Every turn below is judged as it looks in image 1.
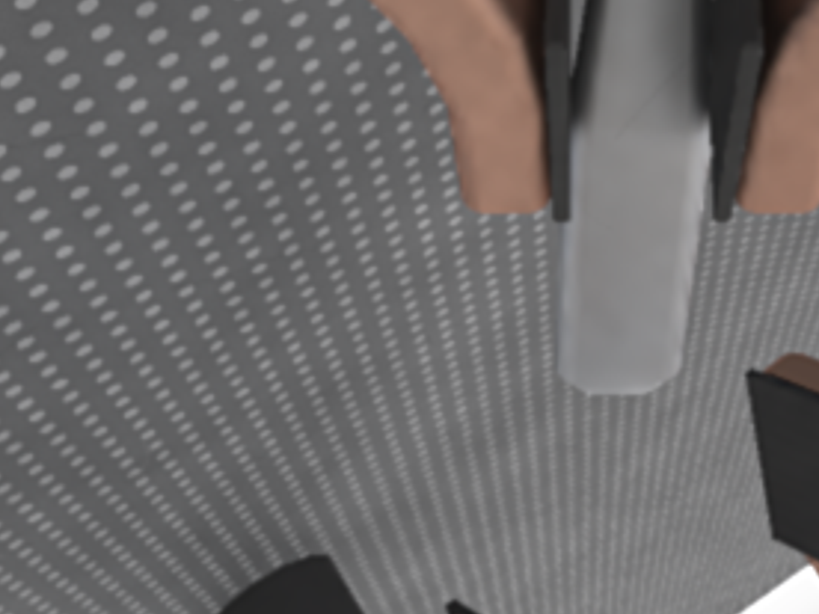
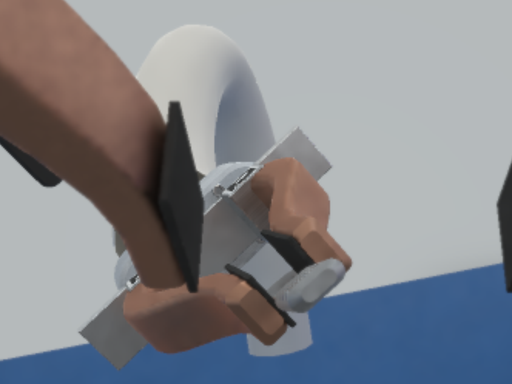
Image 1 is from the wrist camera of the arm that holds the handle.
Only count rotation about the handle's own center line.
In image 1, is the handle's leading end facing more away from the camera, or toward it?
Away
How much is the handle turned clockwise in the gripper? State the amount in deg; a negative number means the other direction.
-3
